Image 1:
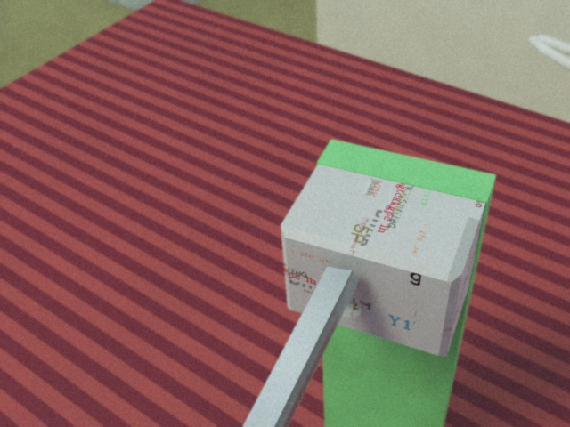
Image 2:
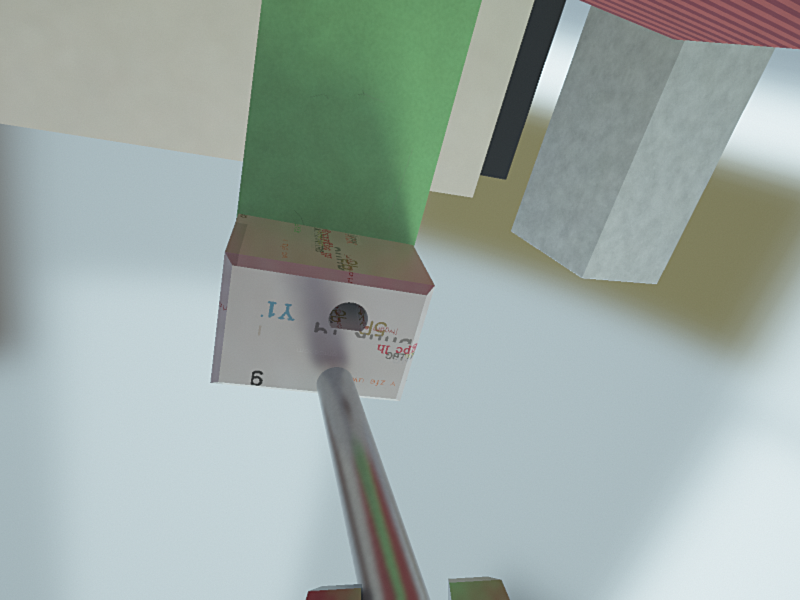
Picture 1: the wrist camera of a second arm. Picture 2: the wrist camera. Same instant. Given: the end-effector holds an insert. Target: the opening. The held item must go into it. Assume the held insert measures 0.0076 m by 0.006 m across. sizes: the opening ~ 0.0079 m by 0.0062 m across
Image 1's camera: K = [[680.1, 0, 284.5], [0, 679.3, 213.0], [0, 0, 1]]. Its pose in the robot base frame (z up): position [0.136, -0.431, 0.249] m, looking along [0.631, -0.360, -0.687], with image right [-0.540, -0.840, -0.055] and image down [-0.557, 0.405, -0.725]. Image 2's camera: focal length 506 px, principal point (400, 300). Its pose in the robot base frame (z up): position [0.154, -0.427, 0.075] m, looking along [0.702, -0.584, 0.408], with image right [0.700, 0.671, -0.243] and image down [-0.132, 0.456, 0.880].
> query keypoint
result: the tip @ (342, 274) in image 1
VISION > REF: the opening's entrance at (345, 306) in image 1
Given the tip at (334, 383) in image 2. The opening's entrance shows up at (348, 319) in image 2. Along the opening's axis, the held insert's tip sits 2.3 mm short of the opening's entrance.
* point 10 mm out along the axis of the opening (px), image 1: (330, 338)
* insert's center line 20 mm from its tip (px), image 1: (304, 350)
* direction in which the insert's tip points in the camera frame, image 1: [0.44, -0.72, 0.53]
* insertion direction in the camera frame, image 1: [0.40, -0.65, 0.65]
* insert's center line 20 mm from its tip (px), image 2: (350, 440)
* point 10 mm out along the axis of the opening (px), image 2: (352, 346)
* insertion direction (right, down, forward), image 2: [-0.17, -0.45, 0.88]
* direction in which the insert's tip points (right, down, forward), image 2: [-0.25, -0.34, 0.91]
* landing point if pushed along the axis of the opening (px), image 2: (334, 376)
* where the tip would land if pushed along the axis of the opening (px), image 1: (346, 267)
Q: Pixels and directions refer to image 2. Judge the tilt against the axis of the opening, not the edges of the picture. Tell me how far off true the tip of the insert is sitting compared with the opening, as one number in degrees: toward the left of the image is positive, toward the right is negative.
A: 5°
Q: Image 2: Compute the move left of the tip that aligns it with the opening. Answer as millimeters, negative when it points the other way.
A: -4.3
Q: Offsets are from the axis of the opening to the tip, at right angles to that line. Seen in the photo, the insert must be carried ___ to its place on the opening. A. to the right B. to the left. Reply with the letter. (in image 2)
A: A
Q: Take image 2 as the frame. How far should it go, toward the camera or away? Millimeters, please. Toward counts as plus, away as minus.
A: +13.2 mm
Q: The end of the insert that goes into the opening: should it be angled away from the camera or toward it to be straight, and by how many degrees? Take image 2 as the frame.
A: Toward the camera, 7°
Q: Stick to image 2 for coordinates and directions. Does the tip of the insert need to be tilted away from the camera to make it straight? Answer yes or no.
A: no
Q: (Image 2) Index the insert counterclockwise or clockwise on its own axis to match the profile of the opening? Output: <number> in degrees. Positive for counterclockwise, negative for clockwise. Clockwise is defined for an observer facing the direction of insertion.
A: -16
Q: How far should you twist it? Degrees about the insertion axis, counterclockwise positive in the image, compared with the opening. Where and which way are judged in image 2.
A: -16
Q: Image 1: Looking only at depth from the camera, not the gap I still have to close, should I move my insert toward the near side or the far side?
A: Toward the far side.
